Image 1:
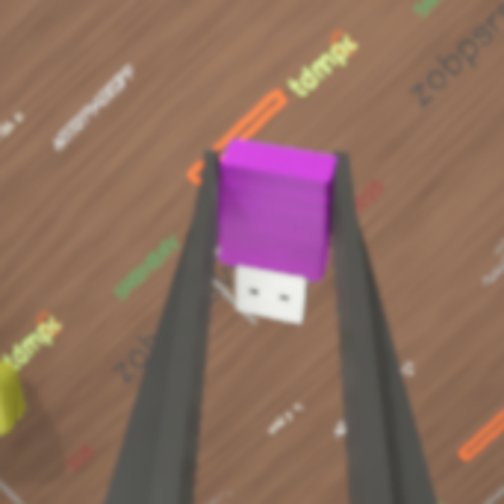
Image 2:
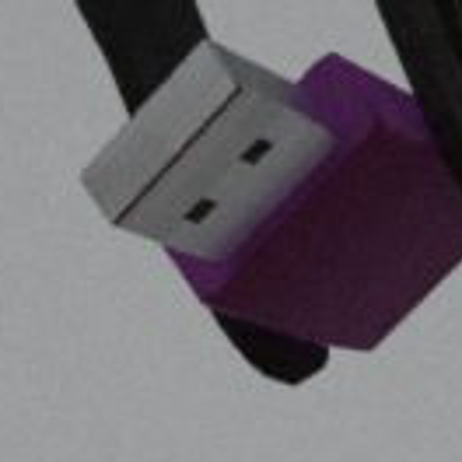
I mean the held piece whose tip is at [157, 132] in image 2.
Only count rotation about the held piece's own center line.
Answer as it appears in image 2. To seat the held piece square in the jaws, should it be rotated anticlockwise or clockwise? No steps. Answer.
Clockwise
